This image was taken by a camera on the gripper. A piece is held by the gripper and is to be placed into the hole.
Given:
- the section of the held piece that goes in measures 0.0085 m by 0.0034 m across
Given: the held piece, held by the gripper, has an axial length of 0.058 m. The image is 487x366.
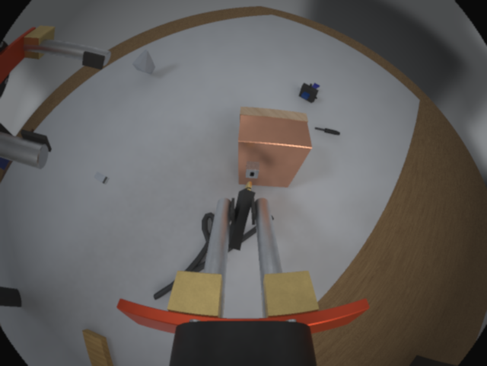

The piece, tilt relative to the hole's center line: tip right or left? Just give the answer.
right
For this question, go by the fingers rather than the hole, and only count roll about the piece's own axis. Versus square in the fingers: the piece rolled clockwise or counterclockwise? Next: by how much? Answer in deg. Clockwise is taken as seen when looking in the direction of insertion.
Can't tell exactly from this view: somewhere between 55° clockwise and 6° clockwise. A closer look or another angle would help.
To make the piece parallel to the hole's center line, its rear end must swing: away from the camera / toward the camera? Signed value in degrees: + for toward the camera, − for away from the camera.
2
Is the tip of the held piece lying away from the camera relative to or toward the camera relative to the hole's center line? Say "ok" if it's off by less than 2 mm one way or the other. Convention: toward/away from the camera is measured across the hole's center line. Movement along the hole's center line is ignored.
toward
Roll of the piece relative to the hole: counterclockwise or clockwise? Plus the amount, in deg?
Hard to tell from this view: somewhere between 58° clockwise and 10° clockwise. A closer look or another angle would help.
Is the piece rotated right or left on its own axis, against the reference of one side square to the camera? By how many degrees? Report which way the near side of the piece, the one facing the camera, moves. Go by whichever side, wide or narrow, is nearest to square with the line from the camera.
Hard to tell from this view: somewhere between 13° left and 35° right. I'd look again from closer, or from another side.
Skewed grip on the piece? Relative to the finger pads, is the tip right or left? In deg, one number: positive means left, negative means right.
-15
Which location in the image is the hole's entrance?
(252, 174)
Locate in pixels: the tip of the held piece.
(249, 182)
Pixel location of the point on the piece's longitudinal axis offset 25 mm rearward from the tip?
(242, 209)
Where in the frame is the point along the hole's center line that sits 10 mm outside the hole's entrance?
(251, 184)
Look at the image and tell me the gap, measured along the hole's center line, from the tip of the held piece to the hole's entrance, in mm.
11.2
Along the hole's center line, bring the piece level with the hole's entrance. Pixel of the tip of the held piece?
(250, 171)
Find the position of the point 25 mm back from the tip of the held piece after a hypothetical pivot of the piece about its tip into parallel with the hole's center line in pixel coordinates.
(248, 209)
